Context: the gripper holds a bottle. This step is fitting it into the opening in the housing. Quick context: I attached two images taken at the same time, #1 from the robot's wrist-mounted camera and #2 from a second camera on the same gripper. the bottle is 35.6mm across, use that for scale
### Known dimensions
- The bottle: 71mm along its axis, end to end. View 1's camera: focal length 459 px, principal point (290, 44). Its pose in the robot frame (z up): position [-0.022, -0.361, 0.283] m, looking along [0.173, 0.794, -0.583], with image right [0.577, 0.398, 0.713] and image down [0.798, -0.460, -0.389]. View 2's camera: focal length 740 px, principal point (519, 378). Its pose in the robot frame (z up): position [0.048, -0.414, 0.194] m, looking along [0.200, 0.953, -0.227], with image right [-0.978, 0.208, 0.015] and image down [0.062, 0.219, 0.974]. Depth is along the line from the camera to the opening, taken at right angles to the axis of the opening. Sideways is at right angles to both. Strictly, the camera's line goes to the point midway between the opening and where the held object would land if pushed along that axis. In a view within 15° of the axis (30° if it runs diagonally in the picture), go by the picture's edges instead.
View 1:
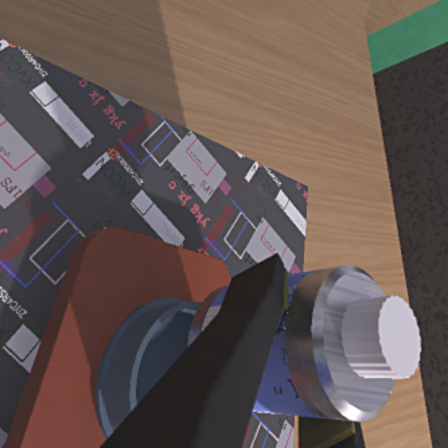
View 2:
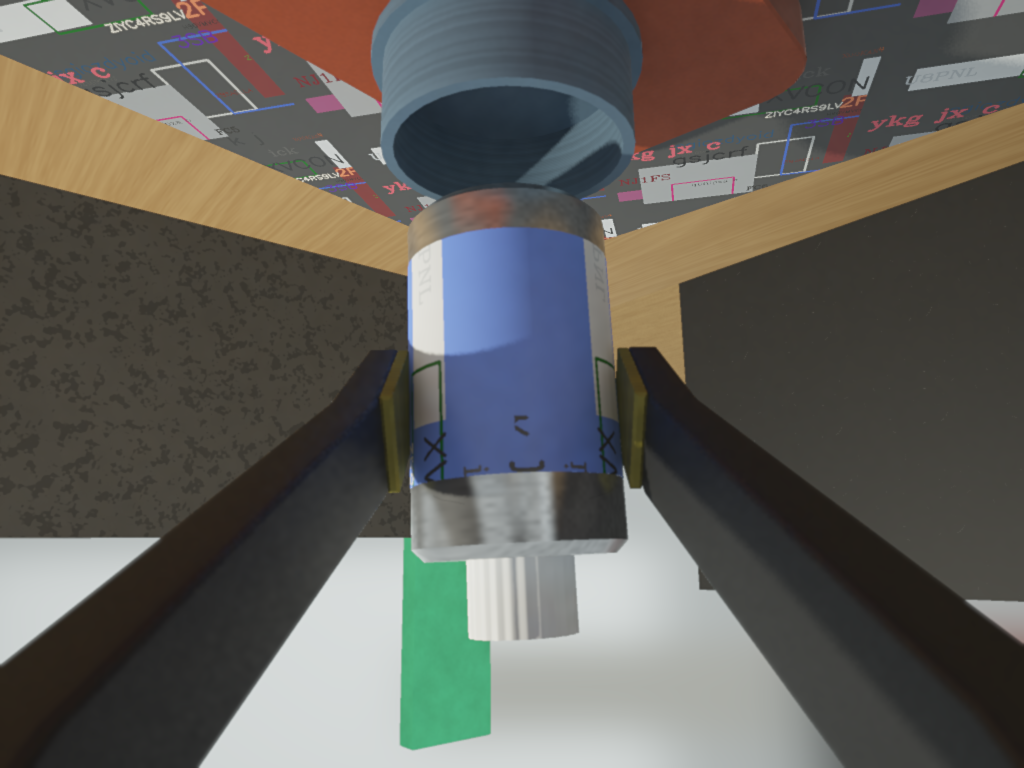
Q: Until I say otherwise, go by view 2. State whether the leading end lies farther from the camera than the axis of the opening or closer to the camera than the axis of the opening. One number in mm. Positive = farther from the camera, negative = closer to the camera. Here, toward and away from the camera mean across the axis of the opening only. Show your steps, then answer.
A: View 2: leading end at (505, 225), opening at (508, 155)
View 1: leading end at (228, 342), opening at (189, 374)
Let g be the gap along the axis, d the offset away from view 2's camera, and s the offset to the right in view 2
s ≈ -0.7 mm
In view 2 it looks 12.3 mm out along the axis: 0.87 g + 0.5 d = 12.3
In view 1 it looks -9.5 mm across the axis (down is positive): -0.72 d - 0.69 s = -9.5
Solving: g = 6.2 mm, d = 13.9 mm
Answer: 13.9
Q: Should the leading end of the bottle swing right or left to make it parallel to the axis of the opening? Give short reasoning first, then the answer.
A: Leading end at (505, 225)
50 mm back along its center line: (518, 499)
If it were straight, that would be at (508, 500)
The difference has a component of 9.7 px right
At about 5.95 px/mm, that's 9.7 / 5.95 = 1.6 mm
Its back end leans asin(1.6 / 50) = 2° that way, so its leading end points left
Answer: right
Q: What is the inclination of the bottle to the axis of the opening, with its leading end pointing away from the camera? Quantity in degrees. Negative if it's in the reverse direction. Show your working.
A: If it were straight, the bottle would be seen about 65° from end-on
It's seen about 64° from end-on
Its back end leans 65 - 64 = 1° closer to the camera, so its leading end points farther from the camera
Answer: 1
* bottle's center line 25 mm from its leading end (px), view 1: (277, 340)
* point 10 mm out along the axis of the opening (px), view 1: (207, 375)
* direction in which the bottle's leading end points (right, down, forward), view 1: [-0.69, 0.41, 0.60]
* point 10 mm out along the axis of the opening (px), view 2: (509, 210)
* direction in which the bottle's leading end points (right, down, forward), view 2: [-0.05, -0.97, 0.24]
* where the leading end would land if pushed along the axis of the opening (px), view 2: (504, 194)
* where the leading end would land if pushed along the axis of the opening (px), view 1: (217, 342)
